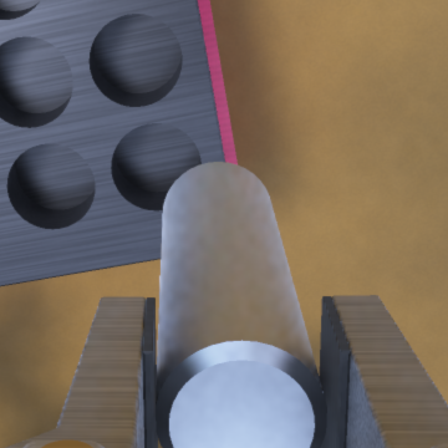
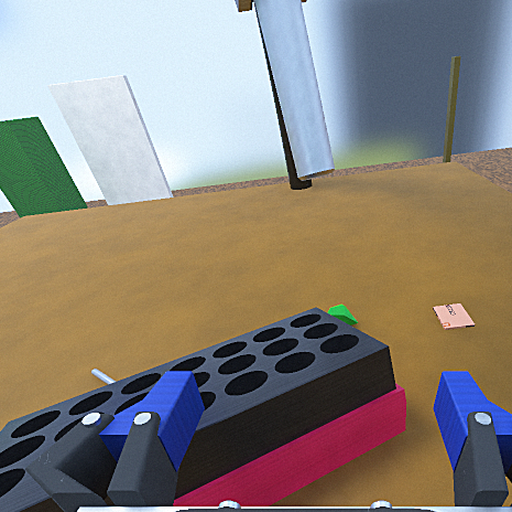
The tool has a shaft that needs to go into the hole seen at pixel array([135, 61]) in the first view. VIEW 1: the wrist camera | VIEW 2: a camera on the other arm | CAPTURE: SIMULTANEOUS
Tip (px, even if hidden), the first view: (216, 211)
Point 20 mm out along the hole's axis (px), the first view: (132, 76)
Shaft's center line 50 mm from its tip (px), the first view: (229, 324)
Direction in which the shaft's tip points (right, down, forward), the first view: [0.10, -0.34, 0.93]
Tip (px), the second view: (317, 176)
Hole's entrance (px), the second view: (320, 330)
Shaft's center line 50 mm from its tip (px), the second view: (288, 49)
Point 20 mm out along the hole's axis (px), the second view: (312, 300)
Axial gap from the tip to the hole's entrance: 83 mm
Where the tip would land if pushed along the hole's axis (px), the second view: (351, 328)
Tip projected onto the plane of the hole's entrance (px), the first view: (205, 110)
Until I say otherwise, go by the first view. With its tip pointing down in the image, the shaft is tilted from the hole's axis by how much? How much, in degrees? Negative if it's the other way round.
0.0
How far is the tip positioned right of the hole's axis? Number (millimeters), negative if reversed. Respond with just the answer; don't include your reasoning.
17
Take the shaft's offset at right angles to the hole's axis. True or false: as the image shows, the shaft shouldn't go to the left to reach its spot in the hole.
False
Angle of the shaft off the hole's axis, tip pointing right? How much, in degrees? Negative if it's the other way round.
0.0
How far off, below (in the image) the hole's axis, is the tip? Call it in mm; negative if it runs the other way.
12
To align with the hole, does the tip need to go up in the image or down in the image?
Up
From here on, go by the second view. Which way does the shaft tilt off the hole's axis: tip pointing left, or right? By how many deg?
0.0 degrees
